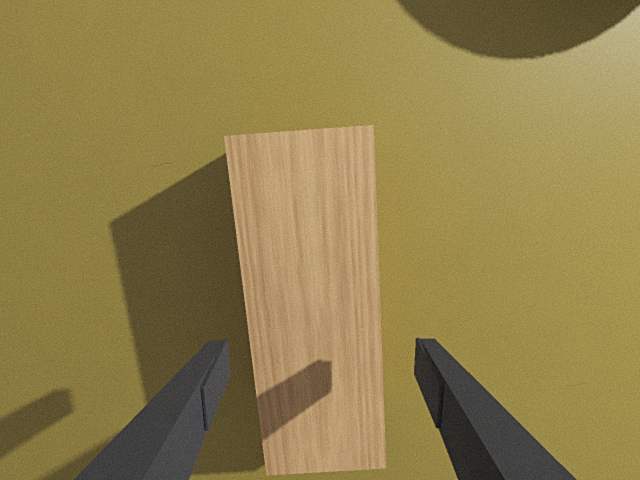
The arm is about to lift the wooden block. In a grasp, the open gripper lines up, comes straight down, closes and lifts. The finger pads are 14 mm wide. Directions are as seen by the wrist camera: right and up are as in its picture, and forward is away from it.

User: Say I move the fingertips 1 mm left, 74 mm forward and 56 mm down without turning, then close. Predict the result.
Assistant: It's held firmly, and lifts cleanly.

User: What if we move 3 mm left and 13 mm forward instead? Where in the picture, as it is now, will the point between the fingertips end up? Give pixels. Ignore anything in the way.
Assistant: [312, 346]

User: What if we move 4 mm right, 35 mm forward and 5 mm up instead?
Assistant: [331, 321]

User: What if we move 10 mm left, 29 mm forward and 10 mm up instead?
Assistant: [297, 312]

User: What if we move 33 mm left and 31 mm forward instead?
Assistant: [246, 334]

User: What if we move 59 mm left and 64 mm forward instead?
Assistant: [206, 319]
